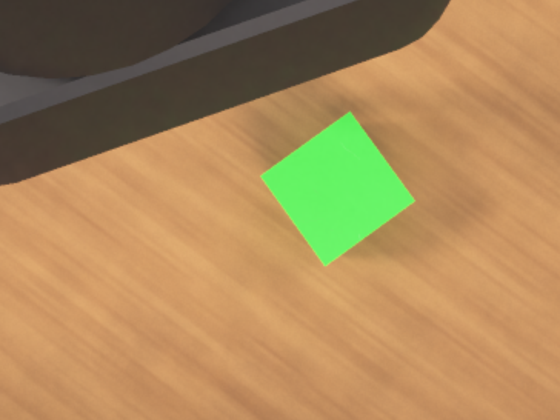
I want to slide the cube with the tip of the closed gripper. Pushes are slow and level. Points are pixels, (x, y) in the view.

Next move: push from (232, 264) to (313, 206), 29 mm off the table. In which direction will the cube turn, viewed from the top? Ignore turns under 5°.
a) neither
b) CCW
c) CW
a

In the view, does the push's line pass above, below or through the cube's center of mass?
Through it

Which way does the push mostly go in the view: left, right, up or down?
right
